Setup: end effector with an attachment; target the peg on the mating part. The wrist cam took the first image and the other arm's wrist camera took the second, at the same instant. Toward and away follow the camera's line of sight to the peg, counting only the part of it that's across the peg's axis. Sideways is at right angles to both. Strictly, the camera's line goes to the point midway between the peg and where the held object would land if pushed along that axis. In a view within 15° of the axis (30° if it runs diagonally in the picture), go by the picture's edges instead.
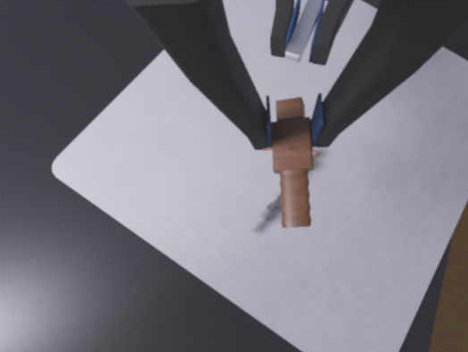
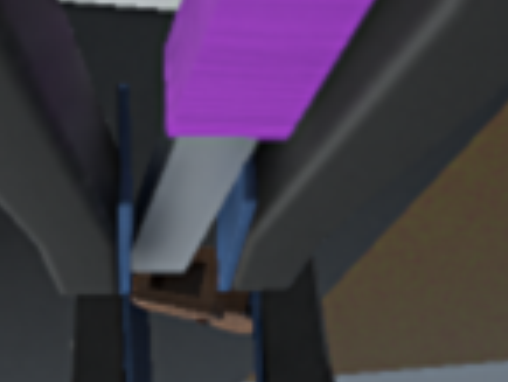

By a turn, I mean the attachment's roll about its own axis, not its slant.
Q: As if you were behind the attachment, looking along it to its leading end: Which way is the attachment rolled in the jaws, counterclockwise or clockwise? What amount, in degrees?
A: Counterclockwise, 14°

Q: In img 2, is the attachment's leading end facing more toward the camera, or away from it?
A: Toward

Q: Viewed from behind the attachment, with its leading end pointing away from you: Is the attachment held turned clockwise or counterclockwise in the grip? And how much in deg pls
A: Counterclockwise, 14°

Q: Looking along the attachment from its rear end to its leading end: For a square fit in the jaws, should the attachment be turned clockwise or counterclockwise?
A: Clockwise

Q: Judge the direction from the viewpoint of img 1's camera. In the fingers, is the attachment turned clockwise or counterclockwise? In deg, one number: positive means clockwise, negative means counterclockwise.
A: -14
